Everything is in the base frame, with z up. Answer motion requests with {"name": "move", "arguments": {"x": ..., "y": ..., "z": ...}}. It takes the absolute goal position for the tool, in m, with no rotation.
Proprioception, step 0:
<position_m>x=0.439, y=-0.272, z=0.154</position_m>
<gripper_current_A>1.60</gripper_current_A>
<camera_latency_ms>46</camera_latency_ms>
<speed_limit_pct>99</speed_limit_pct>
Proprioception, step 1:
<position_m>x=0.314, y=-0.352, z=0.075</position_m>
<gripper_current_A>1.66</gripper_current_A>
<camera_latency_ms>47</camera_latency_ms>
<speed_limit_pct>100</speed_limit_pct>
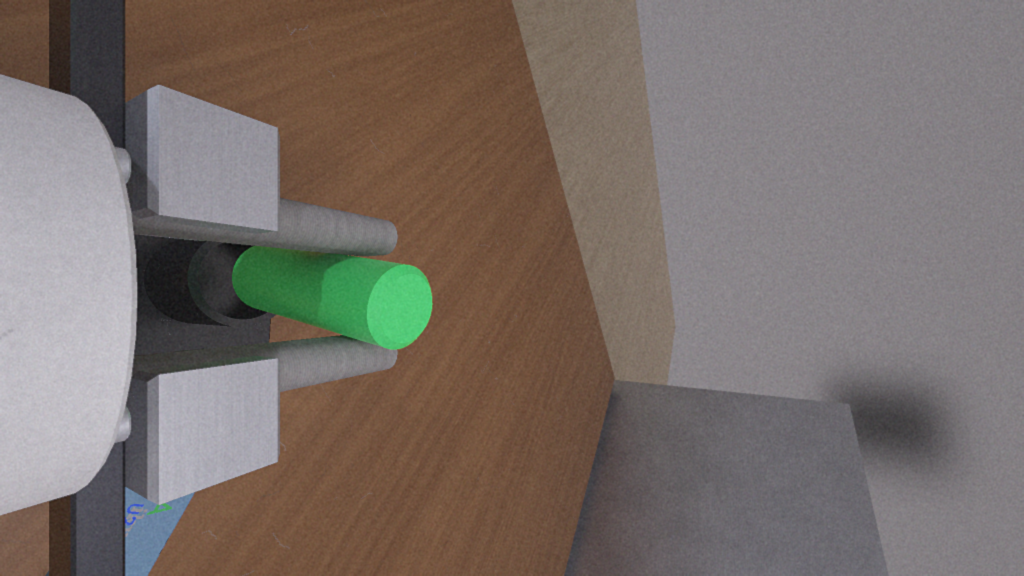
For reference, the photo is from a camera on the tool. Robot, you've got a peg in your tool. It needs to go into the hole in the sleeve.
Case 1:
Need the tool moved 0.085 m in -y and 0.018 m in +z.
{"name": "move", "arguments": {"x": 0.314, "y": -0.437, "z": 0.093}}
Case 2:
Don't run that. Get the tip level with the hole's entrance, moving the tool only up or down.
{"name": "move", "arguments": {"x": 0.314, "y": -0.352, "z": 0.063}}
